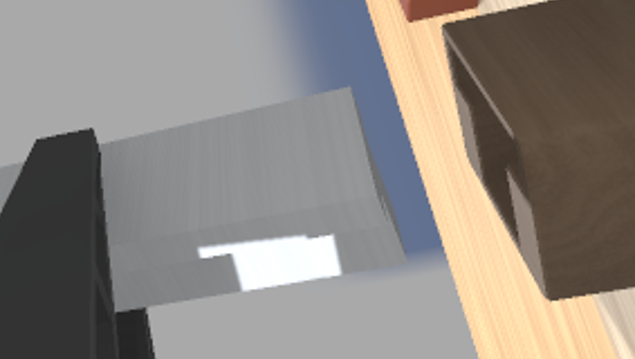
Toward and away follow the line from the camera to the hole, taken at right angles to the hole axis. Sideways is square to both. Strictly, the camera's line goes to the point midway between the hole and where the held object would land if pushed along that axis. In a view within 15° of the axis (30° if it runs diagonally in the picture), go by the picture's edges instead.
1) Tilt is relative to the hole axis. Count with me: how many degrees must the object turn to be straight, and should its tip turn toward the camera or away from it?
8.0 degrees, away from the camera.

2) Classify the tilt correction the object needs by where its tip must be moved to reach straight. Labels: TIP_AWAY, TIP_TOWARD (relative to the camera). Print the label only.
TIP_AWAY

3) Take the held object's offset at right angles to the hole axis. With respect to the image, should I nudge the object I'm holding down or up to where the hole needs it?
up

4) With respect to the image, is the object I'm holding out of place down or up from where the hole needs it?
down
